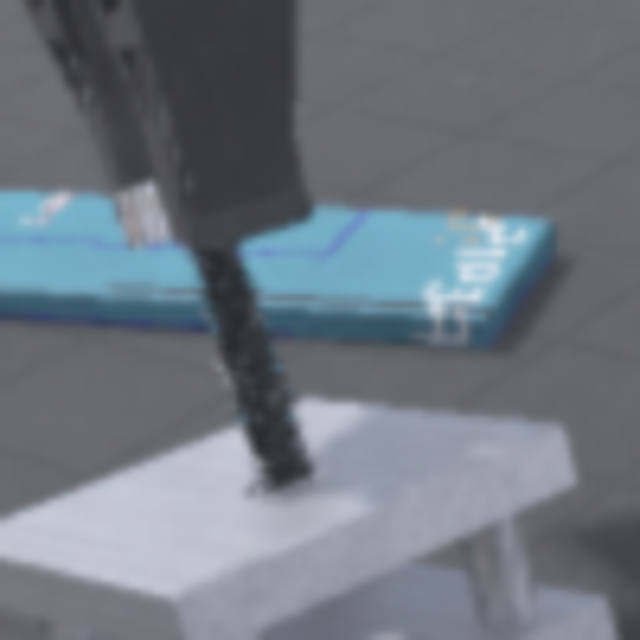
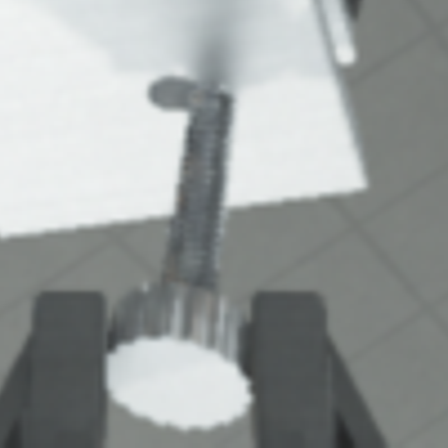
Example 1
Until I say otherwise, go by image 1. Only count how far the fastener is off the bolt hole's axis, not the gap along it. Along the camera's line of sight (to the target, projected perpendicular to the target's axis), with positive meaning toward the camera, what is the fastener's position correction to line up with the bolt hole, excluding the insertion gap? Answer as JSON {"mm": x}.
{"mm": -4}
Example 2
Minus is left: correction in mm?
-1 mm
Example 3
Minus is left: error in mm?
1 mm
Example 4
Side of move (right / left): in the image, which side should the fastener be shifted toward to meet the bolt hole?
Left
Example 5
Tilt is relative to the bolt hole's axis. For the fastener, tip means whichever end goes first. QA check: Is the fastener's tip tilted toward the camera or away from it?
The tip is tilted 7° toward the camera.
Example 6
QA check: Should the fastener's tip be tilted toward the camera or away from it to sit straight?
The tip should be tilted 7° away from the camera.
